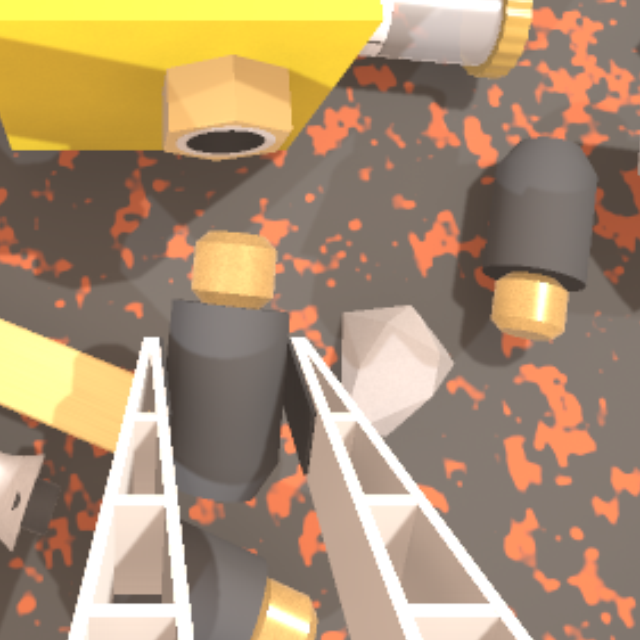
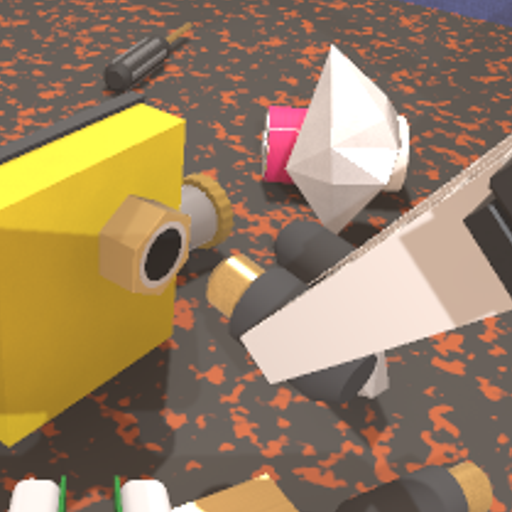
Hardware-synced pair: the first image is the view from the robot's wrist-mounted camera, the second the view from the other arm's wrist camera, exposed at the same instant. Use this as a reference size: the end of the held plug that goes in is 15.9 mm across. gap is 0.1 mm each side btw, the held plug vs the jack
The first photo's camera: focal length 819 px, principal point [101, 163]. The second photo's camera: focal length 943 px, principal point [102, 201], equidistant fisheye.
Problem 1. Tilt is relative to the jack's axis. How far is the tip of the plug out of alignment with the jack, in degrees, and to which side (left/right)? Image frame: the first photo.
8 degrees, right
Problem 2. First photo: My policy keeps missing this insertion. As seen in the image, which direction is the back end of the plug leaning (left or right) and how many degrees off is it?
Left, 8 degrees
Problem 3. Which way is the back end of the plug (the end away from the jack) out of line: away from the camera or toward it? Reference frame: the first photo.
Away from the camera
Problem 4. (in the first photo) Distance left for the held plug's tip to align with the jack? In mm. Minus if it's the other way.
1
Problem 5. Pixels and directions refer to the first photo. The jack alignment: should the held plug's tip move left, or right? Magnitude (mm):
left, 1 mm
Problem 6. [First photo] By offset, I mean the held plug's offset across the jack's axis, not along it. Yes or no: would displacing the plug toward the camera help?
No
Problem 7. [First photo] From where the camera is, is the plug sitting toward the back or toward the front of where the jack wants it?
front
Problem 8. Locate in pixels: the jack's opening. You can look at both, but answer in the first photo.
[225, 142]
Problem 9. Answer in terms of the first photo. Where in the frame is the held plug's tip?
[237, 234]
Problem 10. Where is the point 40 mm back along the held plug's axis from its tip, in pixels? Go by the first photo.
[218, 443]
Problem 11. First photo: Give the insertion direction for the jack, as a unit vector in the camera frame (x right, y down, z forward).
[0.00, -0.96, 0.27]
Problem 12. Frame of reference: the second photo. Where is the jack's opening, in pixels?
[163, 254]
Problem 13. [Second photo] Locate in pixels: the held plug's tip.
[221, 274]
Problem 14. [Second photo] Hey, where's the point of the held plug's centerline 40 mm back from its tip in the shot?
[332, 360]
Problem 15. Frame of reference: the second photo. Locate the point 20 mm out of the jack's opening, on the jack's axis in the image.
[219, 282]
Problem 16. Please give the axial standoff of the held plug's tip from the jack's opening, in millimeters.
20 mm
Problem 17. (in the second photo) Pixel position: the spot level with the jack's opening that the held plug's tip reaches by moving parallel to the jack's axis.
[166, 247]
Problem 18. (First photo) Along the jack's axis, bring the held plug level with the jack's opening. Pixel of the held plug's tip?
[232, 139]
